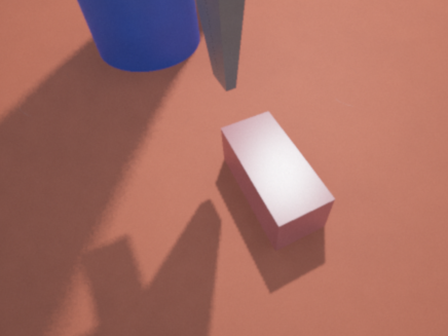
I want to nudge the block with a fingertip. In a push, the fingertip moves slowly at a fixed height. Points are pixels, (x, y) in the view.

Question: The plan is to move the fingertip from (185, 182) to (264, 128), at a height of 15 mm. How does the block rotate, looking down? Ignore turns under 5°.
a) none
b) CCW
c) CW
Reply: c
